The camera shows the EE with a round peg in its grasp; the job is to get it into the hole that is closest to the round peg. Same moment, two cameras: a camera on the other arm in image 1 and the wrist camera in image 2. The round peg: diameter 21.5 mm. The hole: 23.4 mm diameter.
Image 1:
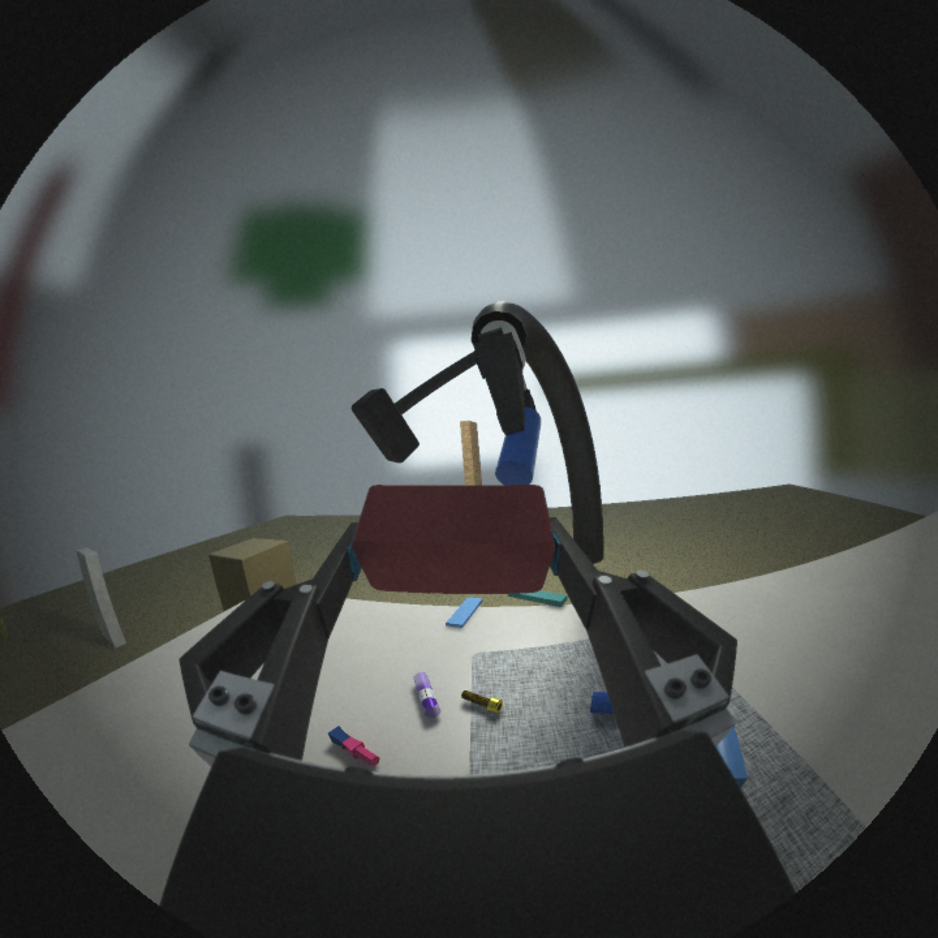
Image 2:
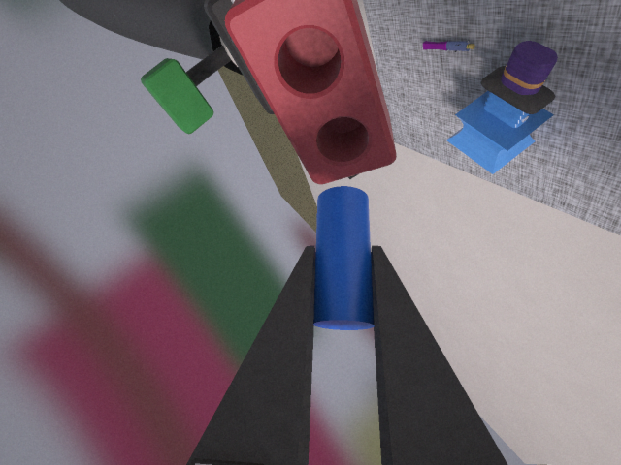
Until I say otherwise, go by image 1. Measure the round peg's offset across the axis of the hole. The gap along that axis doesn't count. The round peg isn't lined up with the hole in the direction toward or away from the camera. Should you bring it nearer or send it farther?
Farther

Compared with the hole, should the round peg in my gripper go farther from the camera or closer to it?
It should go farther from the camera.

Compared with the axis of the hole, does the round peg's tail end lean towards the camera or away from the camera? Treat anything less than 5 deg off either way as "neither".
neither

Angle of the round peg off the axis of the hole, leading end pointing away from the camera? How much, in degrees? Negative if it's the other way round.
3

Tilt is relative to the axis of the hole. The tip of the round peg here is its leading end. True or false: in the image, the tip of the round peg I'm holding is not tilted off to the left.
False

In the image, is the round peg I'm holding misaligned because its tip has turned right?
No
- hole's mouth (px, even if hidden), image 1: (496, 513)
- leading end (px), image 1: (514, 475)
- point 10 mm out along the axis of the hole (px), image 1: (496, 499)
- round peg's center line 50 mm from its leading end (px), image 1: (525, 421)
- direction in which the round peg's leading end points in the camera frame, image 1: [-0.25, 0.70, -0.67]
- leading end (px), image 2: (342, 200)
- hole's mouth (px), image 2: (342, 142)
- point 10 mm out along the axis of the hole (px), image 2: (342, 156)
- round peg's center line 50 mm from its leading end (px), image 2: (343, 319)
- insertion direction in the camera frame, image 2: [0.07, -0.77, 0.63]
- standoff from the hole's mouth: 25.0 mm
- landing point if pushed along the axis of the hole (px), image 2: (342, 162)
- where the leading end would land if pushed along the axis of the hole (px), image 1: (518, 508)
